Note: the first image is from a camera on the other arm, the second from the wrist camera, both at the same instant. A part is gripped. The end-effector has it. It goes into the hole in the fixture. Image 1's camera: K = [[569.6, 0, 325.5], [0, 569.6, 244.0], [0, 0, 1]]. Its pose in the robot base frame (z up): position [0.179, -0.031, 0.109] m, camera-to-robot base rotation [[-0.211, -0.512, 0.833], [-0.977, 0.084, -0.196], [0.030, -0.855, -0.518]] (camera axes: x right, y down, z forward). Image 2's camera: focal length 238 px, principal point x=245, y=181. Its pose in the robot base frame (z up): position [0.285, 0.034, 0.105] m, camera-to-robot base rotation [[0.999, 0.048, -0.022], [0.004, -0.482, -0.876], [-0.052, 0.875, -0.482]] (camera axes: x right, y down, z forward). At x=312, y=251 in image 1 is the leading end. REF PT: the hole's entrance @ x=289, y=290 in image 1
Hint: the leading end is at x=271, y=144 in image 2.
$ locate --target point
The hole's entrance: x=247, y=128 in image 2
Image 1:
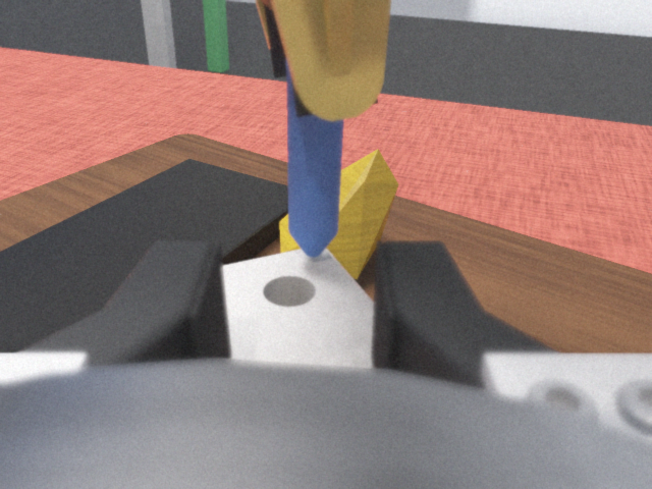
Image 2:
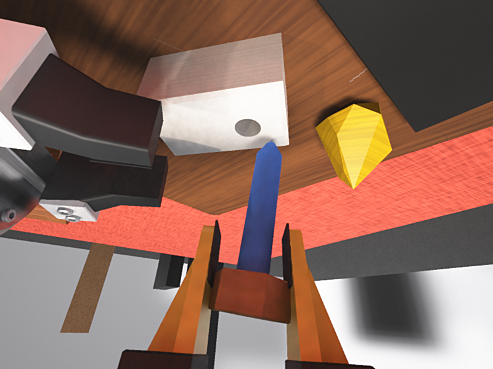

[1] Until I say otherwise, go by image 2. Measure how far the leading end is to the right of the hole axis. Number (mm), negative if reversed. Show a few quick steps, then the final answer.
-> Leading end at x=271, y=144, hole at x=247, y=128
Gap along the axis ≈ 2.7 mm
Pushed straight in, it lands at x=271, y=140
Its miss has a component of 23.6 px to the right
Scale that way ≈ 2.17 px/mm
Offset = 23.6 / 2.17 = 10.9 mm
So: 10.9
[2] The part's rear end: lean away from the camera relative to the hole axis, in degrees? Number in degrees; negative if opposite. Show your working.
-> If it were straight, the part would be seen about 52° from end-on
It's seen about 50° from end-on
Its rear end leans 52 - 50 = 2° nearer to the camera, so its leading end points further from the camera
So: -2
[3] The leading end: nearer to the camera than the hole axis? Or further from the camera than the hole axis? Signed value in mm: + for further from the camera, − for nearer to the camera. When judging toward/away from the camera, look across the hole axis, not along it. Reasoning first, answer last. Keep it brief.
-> Image 2: leading end at x=271, y=144, hole at x=247, y=128
Image 1: leading end at x=312, y=251, hole at x=289, y=290
Let g be the gap along the axis, d the offset away from image 2's camera, and s the offset to the right in image 2
s ≈ 10.9 mm
In image 2 it looks 6.8 mm out along the axis: 0.75 g + 0.66 d - 0.04 s = 6.8
In image 1 it looks 5.7 mm across the axis (right is positive): 0.98 d - 0.19 s = 5.7
Solving: g = 2.7 mm, d = 7.9 mm
So: 7.9
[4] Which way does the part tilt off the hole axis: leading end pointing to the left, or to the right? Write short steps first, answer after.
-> Leading end at x=271, y=144
50 mm back along its center line: x=255, y=250
If it were straight, that would be at x=271, y=252
The difference has a component of 15.4 px to the left
At about 2.74 px/mm, that's 15.4 / 2.74 = 5.6 mm
Its rear end leans asin(5.6 / 50) = 6° that way, so its leading end points to the right
So: Right
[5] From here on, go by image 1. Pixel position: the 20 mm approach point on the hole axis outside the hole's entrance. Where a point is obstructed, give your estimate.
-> x=289, y=212
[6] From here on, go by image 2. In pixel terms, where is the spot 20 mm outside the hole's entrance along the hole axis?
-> x=245, y=165
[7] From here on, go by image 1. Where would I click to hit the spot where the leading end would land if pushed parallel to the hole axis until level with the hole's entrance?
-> x=312, y=261
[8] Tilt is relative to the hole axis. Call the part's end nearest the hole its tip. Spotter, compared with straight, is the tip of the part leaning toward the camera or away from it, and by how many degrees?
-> Away from the camera, 7°
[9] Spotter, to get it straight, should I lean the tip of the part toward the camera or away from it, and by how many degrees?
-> Toward the camera, 7°
